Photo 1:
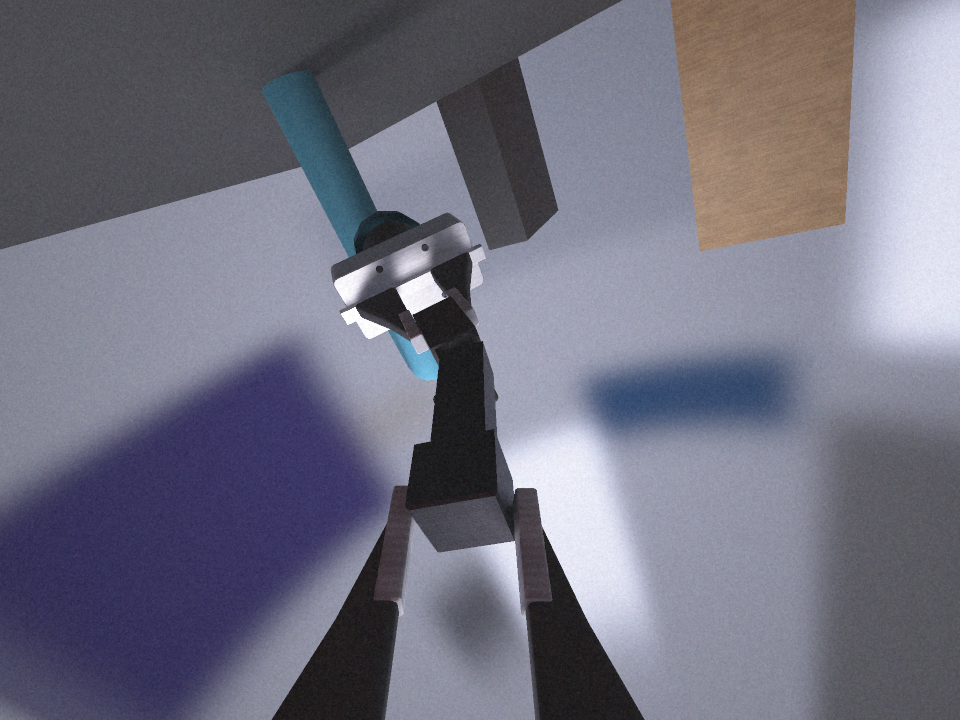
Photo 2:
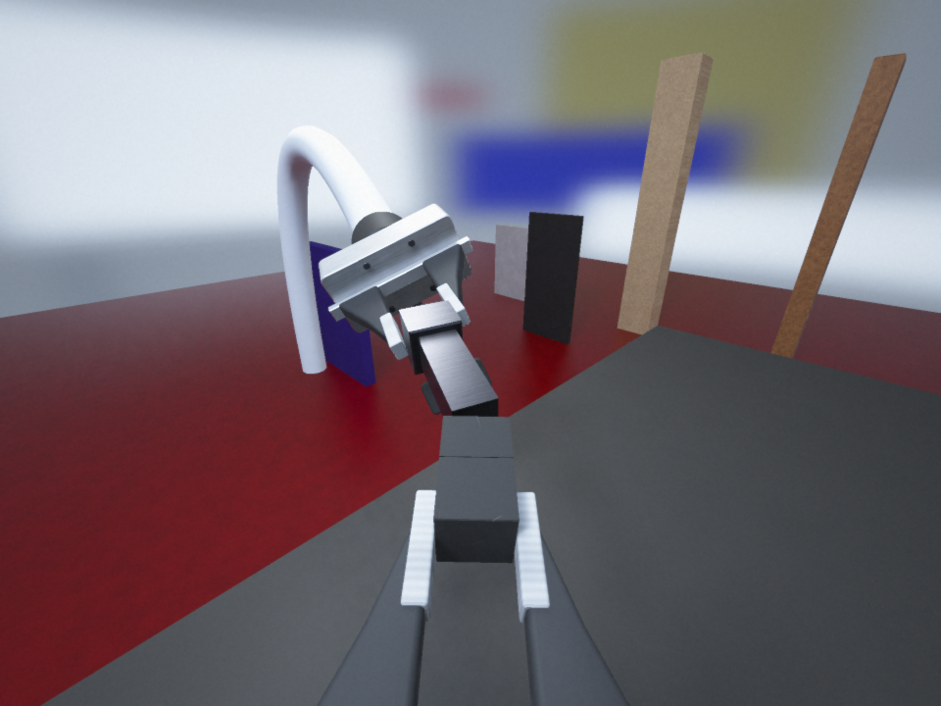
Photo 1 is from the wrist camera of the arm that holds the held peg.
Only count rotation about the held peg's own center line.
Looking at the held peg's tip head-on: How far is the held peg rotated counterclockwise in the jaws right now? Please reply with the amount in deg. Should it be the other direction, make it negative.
-18
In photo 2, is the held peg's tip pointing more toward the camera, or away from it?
toward
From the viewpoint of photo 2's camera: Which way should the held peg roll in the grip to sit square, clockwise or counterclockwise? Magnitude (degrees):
counterclockwise, 18 degrees
